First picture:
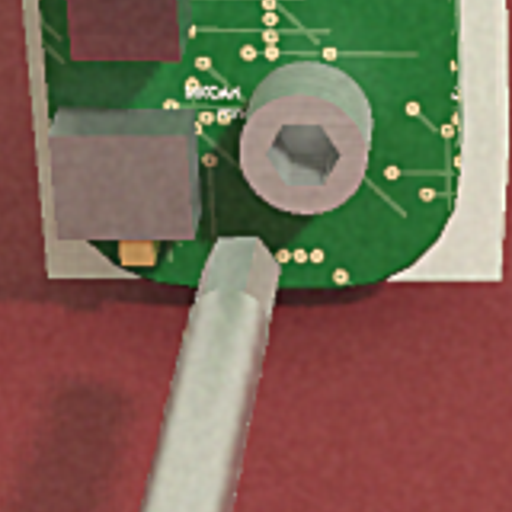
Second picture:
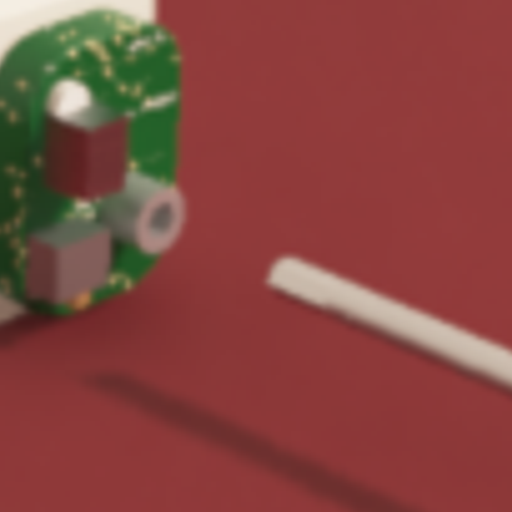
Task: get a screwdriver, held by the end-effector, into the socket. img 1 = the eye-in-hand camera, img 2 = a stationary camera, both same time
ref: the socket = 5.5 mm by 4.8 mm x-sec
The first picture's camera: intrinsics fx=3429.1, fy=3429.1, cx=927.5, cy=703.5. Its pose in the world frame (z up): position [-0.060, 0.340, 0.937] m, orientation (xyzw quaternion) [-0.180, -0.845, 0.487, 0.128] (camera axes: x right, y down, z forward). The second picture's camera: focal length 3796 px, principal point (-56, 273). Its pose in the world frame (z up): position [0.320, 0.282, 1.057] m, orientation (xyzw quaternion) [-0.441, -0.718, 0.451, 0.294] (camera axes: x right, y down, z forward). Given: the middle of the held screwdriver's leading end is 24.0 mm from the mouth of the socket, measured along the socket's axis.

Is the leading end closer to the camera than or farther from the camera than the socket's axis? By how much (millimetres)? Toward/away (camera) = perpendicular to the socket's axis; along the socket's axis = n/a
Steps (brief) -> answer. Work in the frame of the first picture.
The first picture: leading end at (242, 267), socket at (303, 154)
The second picture: leading end at (280, 275), socket at (160, 220)
Let g be the gap along the axis, d the offset away from the first picture's camera, and s the offset to the right in the first picture
s ≈ -2.5 mm
In the first picture it looks 8.3 mm out along the axis: 0.36 g + 0.93 d + 0.01 s = 8.3
In the second picture it looks 17.4 mm out along the axis: 0.79 g + 0.18 d + 0.59 s = 17.4
Solving: g = 24.0 mm, d = -0.3 mm
Answer: 0.3 mm closer
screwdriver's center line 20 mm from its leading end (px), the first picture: (213, 389)
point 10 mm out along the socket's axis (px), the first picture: (293, 204)
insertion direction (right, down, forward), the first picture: [-0.08, -0.50, 0.86]
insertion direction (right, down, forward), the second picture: [-0.69, -0.32, 0.65]
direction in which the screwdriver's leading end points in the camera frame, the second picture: [-0.69, -0.32, 0.65]
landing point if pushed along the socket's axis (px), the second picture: (149, 218)
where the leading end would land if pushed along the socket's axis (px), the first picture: (270, 141)
